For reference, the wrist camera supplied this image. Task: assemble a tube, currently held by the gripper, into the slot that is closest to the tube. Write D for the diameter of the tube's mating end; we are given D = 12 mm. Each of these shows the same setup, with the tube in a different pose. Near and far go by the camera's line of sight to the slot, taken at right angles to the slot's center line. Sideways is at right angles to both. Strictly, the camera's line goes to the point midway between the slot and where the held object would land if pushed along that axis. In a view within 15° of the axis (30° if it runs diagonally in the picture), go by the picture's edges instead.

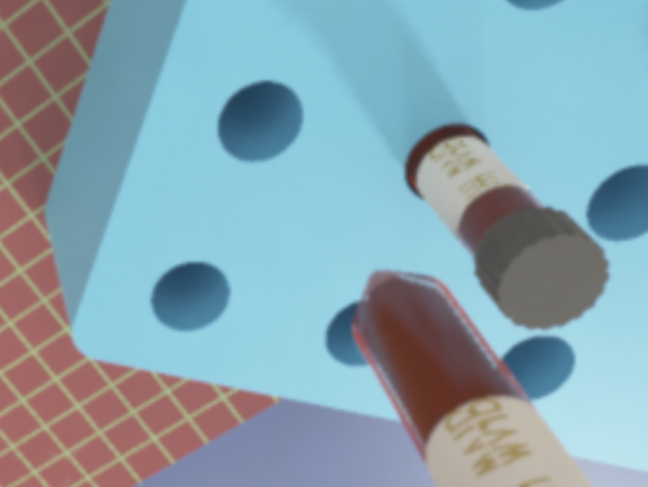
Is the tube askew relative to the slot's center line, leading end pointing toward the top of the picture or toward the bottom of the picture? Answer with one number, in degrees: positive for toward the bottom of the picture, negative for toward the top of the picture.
0.3
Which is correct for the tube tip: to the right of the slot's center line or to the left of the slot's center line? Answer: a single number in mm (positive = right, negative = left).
1.5
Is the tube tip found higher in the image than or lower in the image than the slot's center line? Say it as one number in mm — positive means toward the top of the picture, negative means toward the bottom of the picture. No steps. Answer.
1.4

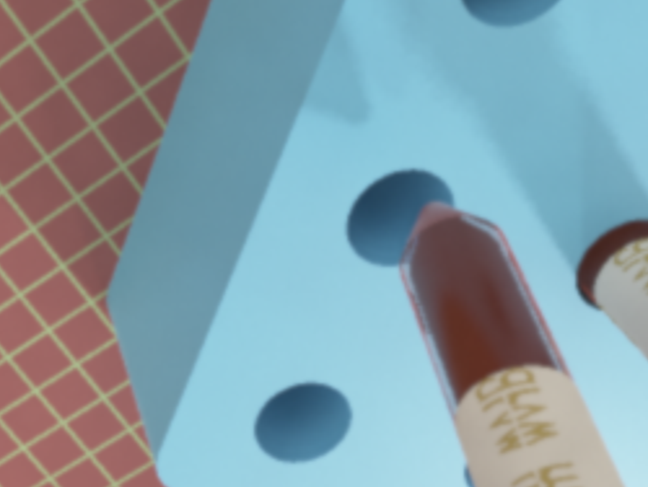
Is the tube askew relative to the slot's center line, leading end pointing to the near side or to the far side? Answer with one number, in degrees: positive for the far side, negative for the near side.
-1.8
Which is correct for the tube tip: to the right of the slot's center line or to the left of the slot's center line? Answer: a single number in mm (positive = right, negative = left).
3.5
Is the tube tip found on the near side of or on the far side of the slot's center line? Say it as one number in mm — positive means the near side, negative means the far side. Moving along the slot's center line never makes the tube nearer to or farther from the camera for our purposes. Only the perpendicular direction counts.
4.2

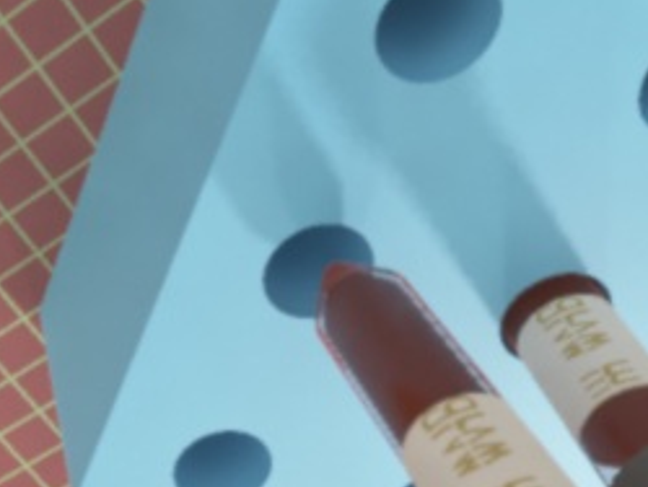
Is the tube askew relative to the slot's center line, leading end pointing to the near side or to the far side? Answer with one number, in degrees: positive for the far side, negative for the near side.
1.3
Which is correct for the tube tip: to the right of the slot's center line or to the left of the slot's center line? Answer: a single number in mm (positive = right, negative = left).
1.8

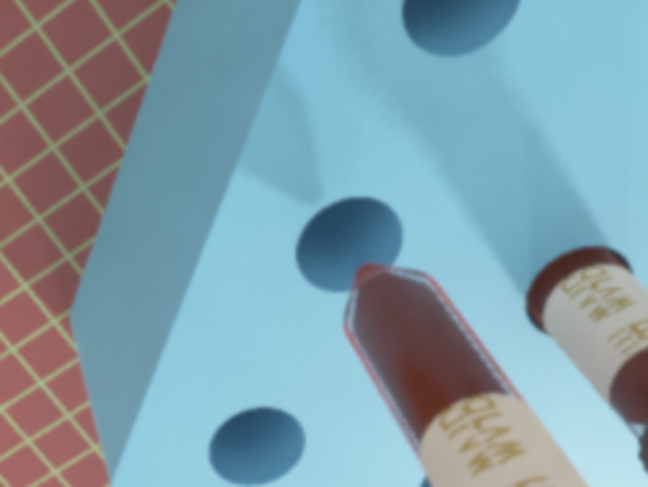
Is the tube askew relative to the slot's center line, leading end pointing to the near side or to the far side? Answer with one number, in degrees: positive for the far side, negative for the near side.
0.0
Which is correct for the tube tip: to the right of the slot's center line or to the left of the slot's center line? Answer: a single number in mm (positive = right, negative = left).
0.0
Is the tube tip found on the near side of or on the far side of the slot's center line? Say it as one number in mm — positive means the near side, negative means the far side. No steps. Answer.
0.0

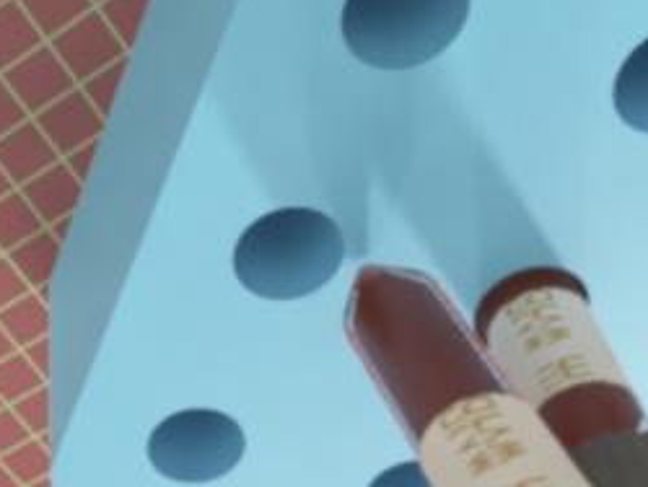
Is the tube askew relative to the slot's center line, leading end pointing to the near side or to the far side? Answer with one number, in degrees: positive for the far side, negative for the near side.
2.2
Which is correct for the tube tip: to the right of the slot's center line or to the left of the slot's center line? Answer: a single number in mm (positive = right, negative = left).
8.4
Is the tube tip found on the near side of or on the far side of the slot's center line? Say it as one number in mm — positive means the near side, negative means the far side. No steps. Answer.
-5.0

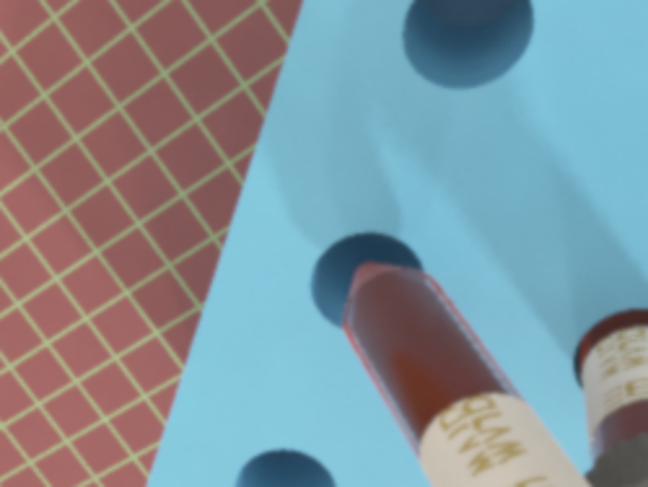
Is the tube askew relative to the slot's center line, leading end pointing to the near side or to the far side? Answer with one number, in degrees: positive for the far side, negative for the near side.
-4.2
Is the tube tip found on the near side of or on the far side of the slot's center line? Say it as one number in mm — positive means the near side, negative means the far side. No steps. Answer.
1.7
